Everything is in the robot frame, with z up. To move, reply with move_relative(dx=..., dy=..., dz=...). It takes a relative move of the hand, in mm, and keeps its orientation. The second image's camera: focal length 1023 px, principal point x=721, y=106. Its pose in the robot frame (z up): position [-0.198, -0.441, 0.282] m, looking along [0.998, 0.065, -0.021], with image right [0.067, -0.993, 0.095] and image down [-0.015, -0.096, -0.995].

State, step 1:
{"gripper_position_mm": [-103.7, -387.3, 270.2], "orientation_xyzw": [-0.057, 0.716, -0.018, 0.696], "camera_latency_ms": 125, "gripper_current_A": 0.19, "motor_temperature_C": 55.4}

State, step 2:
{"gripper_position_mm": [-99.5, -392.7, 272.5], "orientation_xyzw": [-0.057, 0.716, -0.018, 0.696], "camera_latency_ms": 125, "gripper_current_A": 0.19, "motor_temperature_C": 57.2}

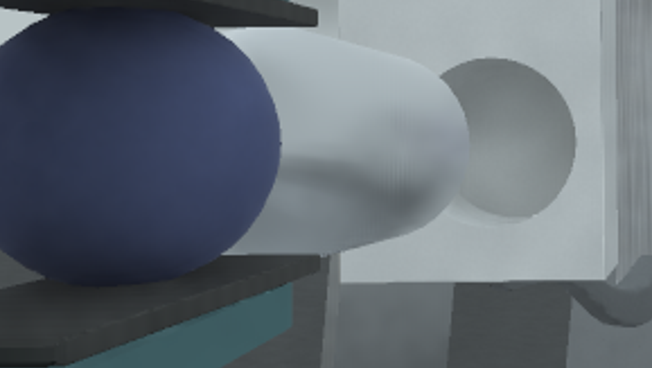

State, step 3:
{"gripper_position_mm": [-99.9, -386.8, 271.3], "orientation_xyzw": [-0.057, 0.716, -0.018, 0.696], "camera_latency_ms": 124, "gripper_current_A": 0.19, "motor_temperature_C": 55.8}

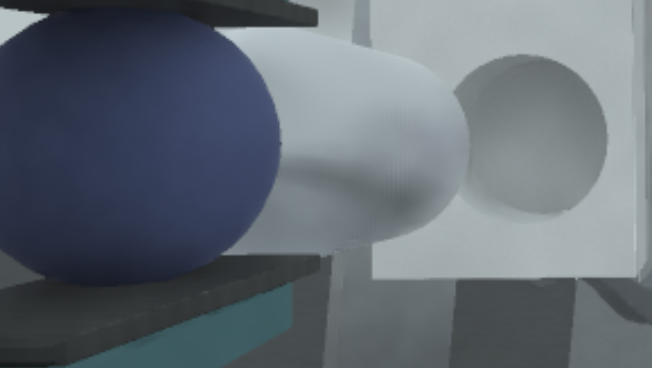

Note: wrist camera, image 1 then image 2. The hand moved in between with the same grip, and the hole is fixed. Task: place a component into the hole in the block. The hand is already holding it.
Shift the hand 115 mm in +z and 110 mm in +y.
move_relative(dx=0.0, dy=110.0, dz=115.0)
